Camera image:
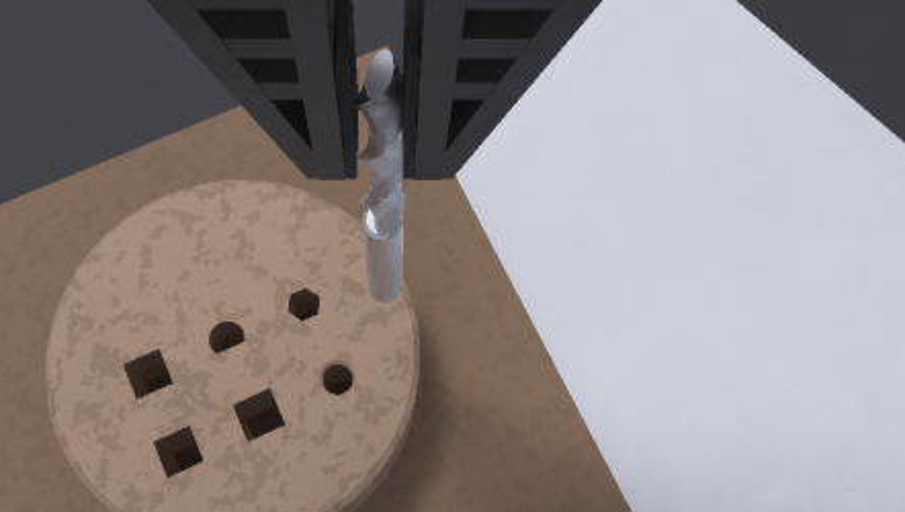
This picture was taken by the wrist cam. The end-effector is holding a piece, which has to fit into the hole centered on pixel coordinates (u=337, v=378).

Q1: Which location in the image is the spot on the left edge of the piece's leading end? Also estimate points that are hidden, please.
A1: (371, 287)

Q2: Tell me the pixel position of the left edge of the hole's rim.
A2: (322, 378)

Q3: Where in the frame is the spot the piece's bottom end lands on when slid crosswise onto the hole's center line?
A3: (329, 347)

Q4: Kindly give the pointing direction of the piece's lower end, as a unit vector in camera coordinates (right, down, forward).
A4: [0.00, 0.32, 0.95]

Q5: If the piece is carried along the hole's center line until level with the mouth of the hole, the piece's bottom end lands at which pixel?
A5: (385, 326)

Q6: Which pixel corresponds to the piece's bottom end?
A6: (385, 287)

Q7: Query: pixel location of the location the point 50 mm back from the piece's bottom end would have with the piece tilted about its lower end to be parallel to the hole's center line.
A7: (382, 183)

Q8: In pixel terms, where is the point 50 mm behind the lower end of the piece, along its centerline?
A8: (382, 183)

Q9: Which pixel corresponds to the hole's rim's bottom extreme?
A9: (337, 394)

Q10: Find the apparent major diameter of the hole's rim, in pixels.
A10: 31 px

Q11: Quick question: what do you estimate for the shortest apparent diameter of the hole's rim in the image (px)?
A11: 30 px

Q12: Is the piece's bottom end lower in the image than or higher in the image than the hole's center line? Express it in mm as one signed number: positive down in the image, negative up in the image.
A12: -11.0

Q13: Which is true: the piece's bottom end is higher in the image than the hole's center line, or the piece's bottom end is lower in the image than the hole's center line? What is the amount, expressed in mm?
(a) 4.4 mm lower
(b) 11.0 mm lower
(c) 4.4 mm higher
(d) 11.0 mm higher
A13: d

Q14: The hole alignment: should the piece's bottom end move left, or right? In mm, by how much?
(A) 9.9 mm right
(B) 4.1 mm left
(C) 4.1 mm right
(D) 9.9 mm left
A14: D

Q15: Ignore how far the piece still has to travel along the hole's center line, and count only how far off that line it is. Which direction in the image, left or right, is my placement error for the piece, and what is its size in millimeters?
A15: Right, 9.9 mm
